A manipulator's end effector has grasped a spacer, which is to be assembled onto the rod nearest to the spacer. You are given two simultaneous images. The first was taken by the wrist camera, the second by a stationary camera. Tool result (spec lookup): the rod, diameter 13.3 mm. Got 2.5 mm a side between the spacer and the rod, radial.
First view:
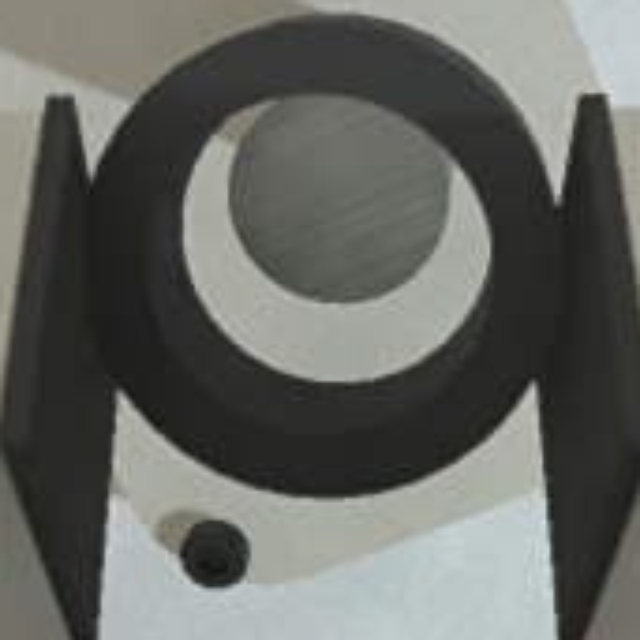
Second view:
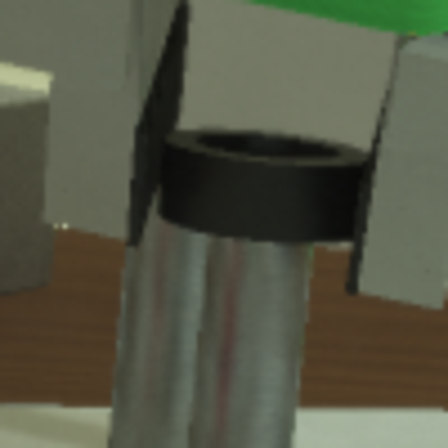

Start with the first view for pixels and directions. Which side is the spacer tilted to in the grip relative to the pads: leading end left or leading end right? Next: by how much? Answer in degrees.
Right, 6°
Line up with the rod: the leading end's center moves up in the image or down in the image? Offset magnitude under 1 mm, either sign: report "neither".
Up
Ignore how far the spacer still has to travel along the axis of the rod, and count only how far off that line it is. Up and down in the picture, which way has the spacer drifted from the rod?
Down
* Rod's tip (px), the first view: (337, 195)
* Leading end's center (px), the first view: (335, 232)
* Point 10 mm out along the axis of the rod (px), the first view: (320, 227)
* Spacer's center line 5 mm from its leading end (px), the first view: (326, 250)
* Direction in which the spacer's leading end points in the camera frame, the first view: [0.12, -0.26, 0.96]
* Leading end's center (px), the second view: (260, 224)
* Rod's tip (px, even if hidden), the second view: (261, 231)
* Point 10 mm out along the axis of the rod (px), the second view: (269, 153)
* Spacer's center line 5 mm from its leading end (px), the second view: (264, 184)
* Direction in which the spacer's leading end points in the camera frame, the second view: [-0.10, 0.98, 0.18]
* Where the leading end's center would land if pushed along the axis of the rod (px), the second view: (259, 234)
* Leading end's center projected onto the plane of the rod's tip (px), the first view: (337, 228)
